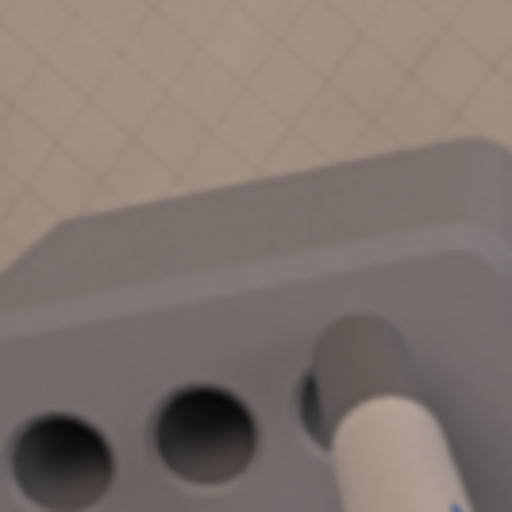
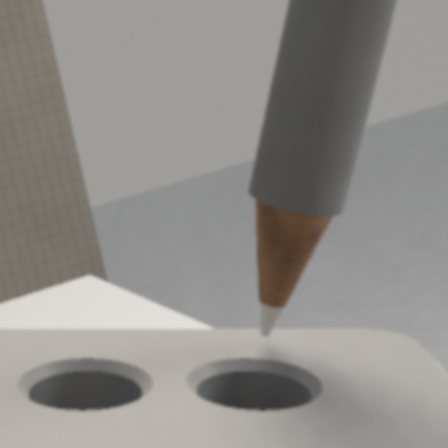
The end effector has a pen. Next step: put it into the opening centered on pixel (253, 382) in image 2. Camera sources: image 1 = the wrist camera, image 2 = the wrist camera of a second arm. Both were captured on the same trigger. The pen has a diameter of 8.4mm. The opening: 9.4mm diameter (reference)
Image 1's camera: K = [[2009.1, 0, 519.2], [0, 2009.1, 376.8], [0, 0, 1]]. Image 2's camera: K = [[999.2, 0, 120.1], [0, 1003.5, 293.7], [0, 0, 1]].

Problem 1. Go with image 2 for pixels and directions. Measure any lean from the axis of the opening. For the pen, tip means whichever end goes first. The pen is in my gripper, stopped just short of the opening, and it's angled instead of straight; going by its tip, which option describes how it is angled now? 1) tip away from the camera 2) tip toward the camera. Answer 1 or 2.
1

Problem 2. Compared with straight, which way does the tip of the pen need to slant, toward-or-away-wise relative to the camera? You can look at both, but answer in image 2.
Toward the camera

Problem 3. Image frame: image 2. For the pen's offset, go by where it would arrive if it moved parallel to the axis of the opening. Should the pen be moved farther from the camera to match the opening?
No

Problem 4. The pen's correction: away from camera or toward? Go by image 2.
Toward the camera.

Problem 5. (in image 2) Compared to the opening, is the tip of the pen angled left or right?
Left.

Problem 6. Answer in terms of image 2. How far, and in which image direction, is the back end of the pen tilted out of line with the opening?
9.6° to the right
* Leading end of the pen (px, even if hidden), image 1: (348, 320)
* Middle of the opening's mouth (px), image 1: (349, 411)
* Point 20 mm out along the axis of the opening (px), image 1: (328, 482)
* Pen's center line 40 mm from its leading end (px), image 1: (394, 469)
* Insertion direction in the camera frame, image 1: [0.01, -0.28, 0.96]
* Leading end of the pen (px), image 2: (264, 334)
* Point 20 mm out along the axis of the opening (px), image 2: (264, 138)
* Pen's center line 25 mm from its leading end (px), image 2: (329, 54)
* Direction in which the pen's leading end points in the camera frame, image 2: [-0.16, 0.92, 0.35]
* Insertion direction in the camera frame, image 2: [0.00, 0.95, 0.30]
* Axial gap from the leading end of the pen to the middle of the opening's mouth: 0.001 m
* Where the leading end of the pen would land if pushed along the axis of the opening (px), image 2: (264, 345)
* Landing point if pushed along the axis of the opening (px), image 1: (349, 317)
